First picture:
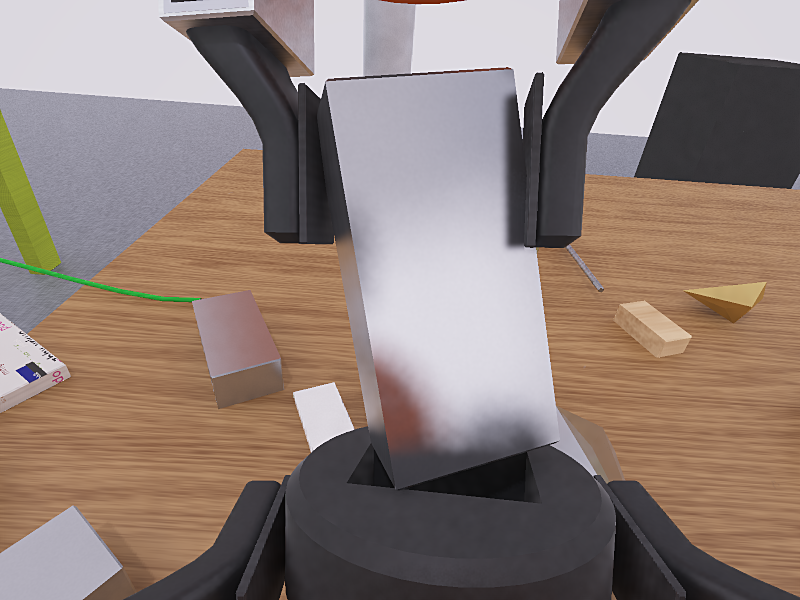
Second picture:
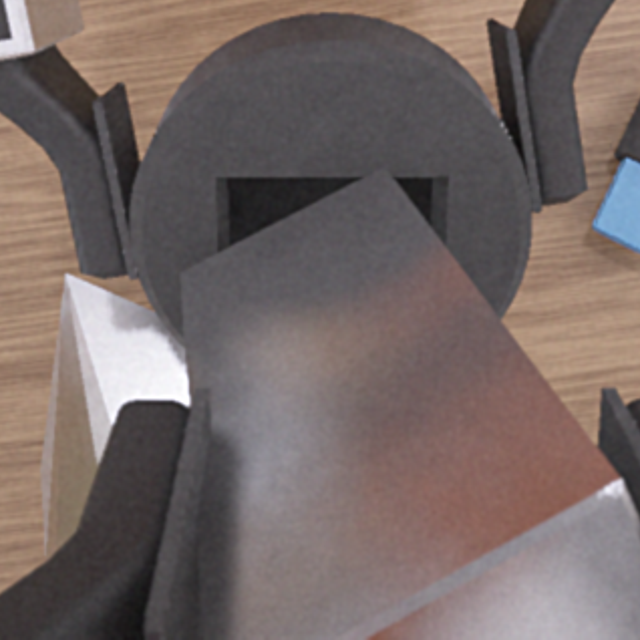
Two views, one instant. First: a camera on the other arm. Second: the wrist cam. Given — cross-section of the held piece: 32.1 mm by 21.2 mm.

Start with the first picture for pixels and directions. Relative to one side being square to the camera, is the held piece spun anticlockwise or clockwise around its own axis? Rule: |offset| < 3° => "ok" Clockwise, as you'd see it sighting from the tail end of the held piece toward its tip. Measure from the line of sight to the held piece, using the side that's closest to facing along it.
Anticlockwise
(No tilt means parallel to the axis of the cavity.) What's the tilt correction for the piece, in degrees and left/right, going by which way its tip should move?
10.2° left
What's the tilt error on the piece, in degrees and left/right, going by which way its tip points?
10.2° right
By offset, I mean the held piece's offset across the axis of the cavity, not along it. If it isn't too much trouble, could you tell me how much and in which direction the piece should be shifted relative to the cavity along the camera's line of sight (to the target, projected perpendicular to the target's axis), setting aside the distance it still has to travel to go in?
3 mm toward the camera
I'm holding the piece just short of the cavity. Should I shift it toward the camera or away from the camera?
I should shift it toward the camera.
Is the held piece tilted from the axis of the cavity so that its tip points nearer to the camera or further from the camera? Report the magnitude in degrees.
4.5° further
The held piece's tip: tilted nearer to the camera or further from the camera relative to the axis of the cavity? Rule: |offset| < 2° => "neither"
Further
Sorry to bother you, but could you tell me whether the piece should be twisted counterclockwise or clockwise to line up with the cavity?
Clockwise
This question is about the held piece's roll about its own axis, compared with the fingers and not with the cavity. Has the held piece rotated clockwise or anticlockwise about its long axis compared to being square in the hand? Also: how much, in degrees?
24.9° anticlockwise
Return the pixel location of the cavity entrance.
x=445, y=465
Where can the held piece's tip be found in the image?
x=459, y=444
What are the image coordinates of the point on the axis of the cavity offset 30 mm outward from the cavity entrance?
x=450, y=312
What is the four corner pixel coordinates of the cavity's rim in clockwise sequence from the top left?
x=374, y=437, x=526, y=450, x=542, y=503, x=346, y=483
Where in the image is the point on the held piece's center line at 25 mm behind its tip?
x=440, y=323
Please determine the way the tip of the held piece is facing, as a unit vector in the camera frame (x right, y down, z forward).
[0.16, 0.98, 0.12]
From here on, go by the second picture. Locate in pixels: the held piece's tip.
x=314, y=278
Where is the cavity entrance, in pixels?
x=331, y=247
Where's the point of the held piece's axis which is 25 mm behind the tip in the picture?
x=351, y=374
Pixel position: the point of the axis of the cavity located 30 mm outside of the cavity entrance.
x=336, y=378
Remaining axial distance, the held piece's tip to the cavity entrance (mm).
3 mm
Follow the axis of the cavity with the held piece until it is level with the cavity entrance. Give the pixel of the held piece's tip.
x=314, y=267
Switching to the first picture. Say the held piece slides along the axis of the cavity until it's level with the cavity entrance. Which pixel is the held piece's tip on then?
x=458, y=459
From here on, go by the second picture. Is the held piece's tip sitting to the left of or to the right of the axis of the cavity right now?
Left
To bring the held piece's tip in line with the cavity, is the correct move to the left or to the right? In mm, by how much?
3 mm right
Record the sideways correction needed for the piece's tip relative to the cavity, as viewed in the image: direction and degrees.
Right, 10.1°
